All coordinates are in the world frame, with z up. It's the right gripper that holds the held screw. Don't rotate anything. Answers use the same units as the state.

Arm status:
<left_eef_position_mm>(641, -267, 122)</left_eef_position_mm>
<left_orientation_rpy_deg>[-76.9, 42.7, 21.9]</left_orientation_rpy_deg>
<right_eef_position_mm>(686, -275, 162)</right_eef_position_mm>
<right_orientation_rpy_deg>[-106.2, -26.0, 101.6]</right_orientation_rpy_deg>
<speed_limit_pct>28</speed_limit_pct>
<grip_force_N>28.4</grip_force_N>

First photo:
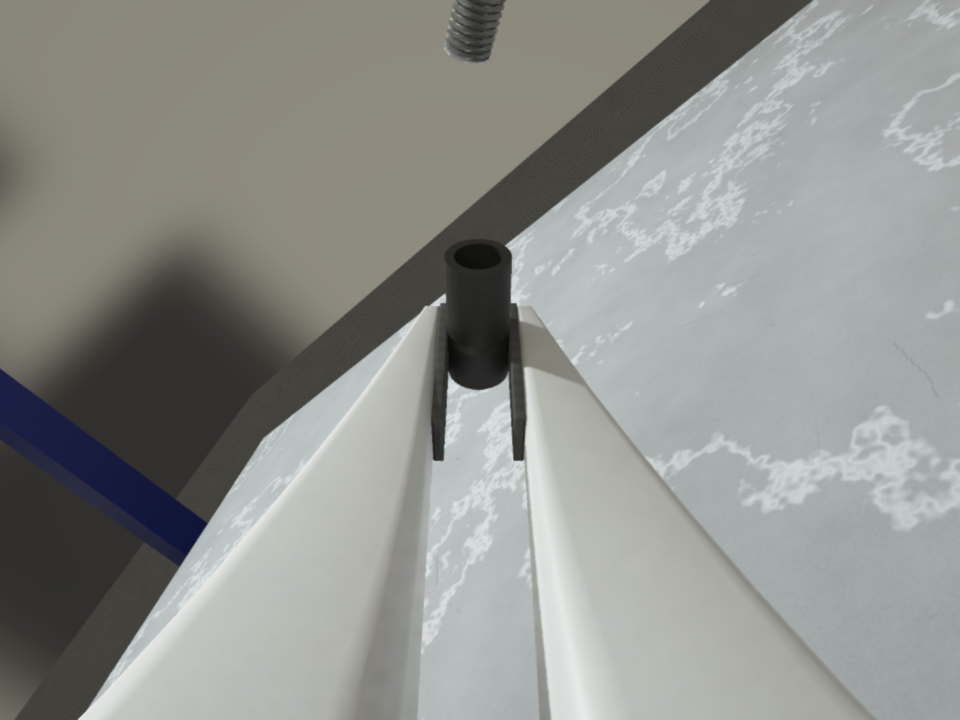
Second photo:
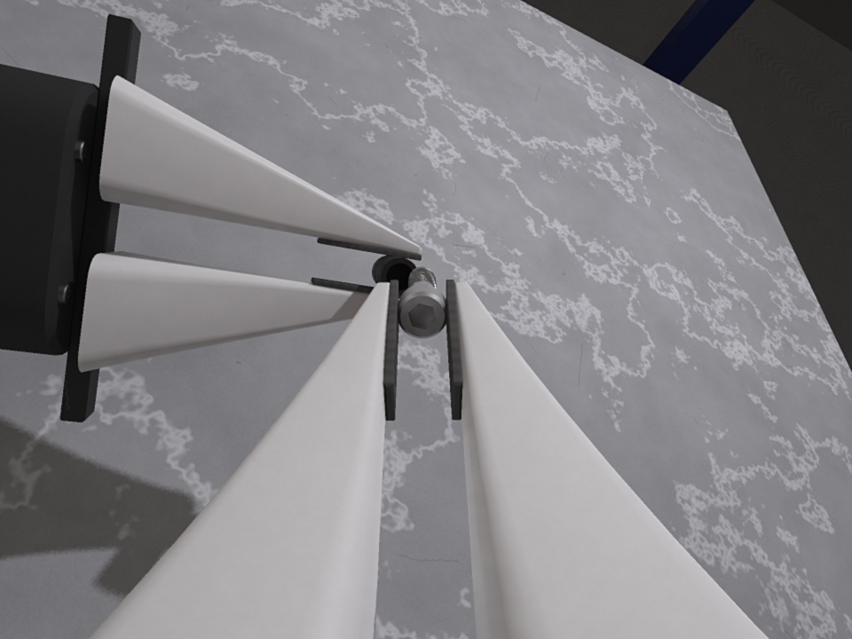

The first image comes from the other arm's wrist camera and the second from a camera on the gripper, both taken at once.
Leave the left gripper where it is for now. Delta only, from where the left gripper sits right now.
(0, 0, 0)
